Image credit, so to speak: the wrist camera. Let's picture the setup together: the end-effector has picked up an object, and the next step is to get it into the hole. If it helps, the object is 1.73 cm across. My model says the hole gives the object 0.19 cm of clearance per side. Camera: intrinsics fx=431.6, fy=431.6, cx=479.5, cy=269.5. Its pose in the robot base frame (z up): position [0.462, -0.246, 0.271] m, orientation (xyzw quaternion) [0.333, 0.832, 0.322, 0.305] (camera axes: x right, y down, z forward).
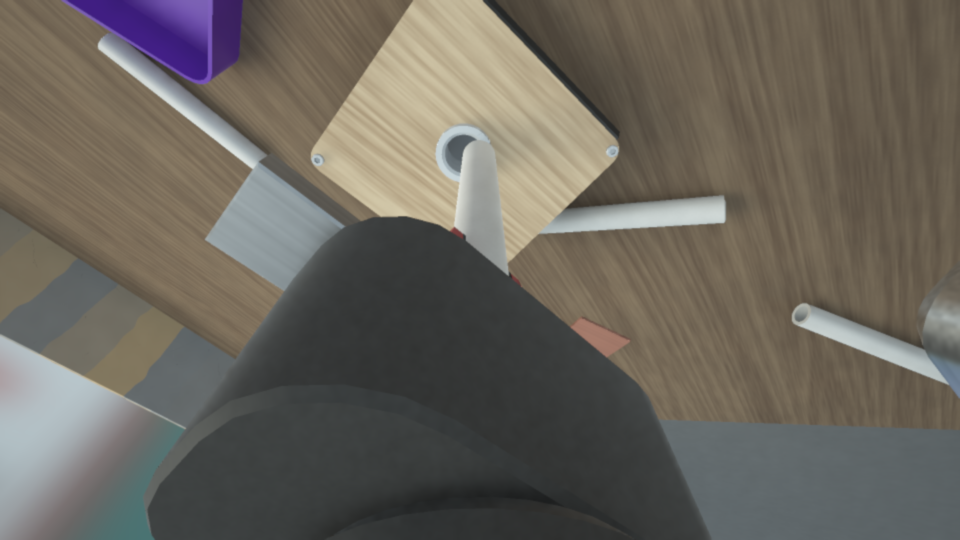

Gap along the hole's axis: 0.36 cm
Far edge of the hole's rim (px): (463, 174)
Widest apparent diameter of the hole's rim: 39 px
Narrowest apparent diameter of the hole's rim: 38 px
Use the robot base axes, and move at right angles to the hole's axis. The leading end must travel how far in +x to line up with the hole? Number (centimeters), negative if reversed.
+0.50
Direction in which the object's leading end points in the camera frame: [0.00, -0.50, 0.86]
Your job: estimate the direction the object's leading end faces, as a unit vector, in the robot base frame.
[0.44, 0.00, -0.90]
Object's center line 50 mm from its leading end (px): (478, 188)
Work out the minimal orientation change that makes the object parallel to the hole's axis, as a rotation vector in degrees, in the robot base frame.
[0, 0, 0]
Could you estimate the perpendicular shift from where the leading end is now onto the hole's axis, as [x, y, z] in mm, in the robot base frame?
[5.0, -6.0, 2.5]
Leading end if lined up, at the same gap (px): (463, 156)
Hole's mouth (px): (464, 155)
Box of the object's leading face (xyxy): [463, 140, 495, 172]
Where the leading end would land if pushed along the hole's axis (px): (479, 154)
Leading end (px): (479, 156)
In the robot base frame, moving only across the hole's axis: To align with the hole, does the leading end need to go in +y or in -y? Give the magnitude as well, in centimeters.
-y, 0.60 cm
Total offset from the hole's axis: 0.82 cm
